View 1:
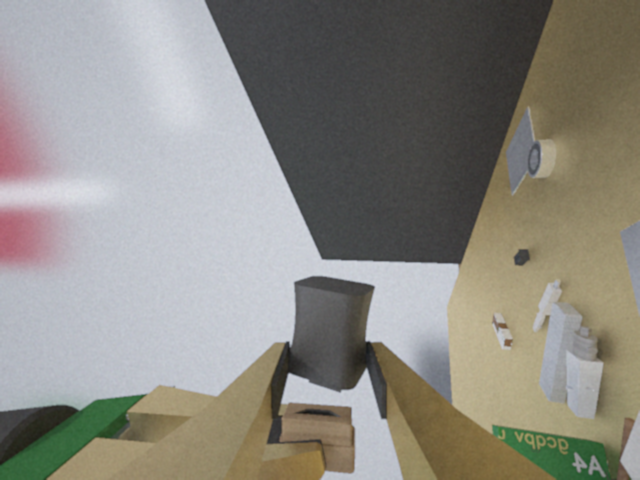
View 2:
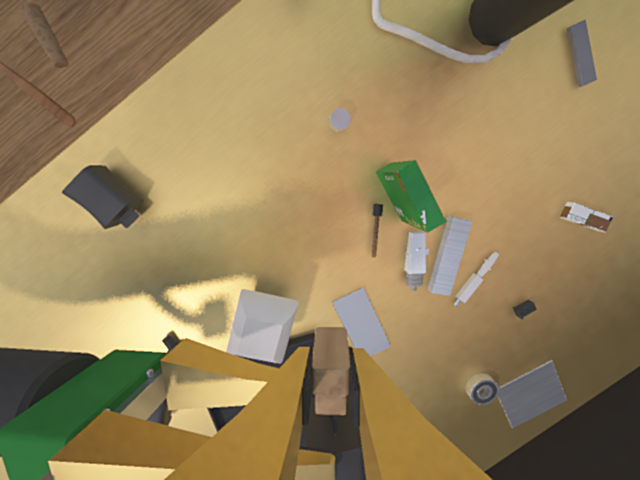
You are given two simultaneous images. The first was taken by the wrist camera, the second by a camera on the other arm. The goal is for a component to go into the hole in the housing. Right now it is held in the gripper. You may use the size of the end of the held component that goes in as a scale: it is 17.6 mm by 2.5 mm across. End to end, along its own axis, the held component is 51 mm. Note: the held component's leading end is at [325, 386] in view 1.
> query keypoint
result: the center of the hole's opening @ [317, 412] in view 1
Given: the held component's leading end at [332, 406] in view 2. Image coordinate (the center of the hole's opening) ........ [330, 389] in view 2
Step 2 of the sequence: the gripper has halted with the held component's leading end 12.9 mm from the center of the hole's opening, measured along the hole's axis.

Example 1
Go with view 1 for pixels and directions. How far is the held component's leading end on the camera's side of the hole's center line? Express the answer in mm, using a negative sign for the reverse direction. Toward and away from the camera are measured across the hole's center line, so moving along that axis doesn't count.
-0.3
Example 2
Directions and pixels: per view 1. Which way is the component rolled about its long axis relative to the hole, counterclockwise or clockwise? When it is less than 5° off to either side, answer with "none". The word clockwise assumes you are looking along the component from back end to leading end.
clockwise
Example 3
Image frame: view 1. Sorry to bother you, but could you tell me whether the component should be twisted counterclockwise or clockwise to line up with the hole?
Counterclockwise
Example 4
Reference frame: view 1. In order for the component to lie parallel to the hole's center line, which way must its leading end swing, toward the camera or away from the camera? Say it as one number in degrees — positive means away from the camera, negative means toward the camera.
1.0
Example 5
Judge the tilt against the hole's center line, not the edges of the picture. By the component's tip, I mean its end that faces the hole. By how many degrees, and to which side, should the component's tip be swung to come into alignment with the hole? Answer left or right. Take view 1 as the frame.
6.6 degrees, right
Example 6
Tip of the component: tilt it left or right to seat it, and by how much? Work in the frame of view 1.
Right by 6.6°
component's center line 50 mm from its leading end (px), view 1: [335, 287]
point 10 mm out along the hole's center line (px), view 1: [317, 392]
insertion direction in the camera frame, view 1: [0.02, 1.00, 0.09]
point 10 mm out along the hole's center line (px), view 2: [330, 406]
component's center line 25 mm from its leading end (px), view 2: [333, 441]
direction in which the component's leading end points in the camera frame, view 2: [-0.04, -0.95, -0.32]
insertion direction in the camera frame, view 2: [0.00, -0.98, -0.21]
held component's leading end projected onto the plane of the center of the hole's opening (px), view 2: [332, 384]
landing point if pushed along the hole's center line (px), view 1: [325, 411]
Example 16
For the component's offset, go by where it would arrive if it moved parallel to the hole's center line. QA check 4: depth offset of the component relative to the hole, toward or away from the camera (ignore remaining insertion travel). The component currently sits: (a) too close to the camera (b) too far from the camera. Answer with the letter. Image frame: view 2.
b
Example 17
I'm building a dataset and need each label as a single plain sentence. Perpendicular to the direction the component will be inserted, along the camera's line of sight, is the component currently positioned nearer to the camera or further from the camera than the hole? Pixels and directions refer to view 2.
It is positioned further from the camera.
